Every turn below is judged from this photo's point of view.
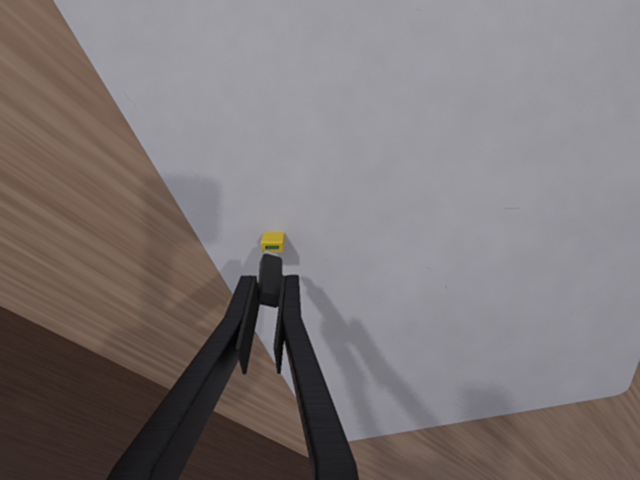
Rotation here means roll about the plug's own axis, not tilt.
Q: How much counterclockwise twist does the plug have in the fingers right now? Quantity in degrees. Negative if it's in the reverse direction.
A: -24.2

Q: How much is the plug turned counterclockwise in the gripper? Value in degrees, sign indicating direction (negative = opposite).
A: -24.2
